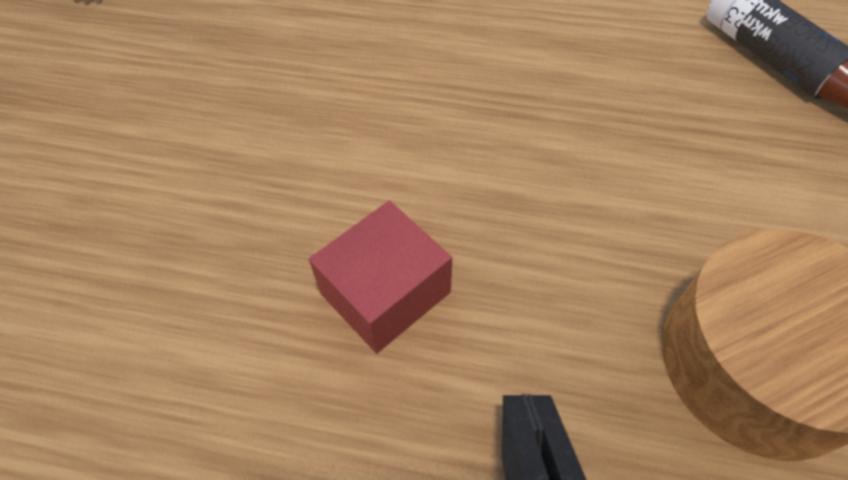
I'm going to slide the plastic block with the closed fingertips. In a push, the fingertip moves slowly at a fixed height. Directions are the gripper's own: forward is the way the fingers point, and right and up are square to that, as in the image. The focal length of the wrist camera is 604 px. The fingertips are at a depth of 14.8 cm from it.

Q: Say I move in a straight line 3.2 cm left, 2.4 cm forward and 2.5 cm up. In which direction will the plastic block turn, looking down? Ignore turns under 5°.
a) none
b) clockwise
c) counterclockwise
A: a

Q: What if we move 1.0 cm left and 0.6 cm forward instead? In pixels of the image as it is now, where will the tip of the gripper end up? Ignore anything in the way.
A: (483, 412)

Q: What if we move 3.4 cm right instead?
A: (665, 426)

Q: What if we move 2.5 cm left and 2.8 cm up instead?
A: (421, 314)

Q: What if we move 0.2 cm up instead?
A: (526, 419)
